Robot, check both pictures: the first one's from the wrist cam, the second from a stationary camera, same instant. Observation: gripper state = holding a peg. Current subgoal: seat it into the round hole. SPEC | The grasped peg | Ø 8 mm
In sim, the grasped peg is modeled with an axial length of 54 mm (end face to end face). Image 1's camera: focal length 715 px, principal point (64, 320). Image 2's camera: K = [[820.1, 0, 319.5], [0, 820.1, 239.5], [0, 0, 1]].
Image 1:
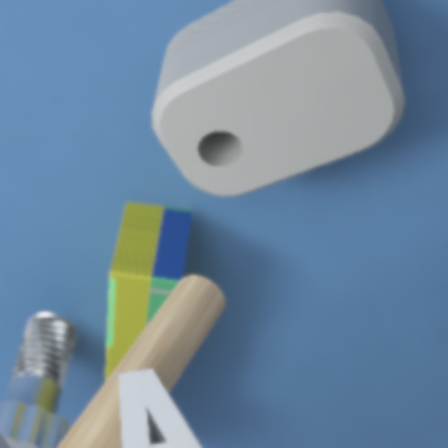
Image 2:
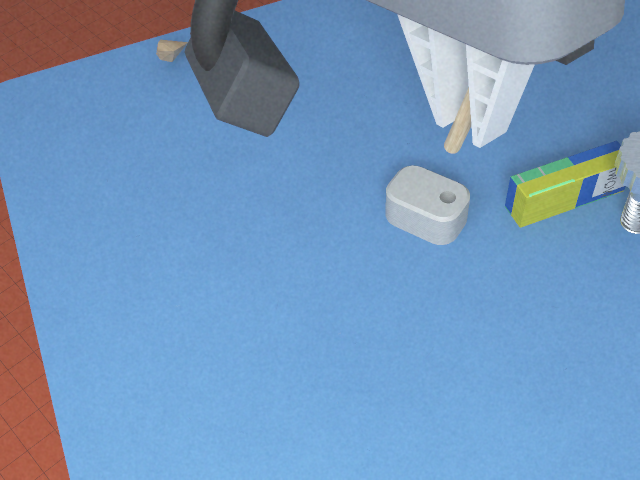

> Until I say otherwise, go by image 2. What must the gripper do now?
Tilt the peg's back end 8° to the left and 19° further from the camera, pivoting on its tip. Move the peg 0.6 mm further from the camera. Then guide it straight in.
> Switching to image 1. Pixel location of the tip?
(201, 296)
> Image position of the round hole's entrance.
(219, 149)
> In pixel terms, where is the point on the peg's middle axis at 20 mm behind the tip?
(139, 384)
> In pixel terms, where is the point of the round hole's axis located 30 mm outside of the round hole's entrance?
(206, 264)
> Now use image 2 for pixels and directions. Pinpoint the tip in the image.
(452, 145)
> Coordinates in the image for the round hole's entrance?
(447, 197)
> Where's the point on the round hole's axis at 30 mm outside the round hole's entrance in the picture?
(452, 156)
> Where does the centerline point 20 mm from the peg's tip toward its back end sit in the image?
(460, 127)
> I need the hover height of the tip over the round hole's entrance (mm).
37.6
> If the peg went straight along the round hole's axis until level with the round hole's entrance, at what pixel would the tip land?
(446, 198)
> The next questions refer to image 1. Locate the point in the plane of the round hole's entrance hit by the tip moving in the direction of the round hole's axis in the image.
(219, 145)
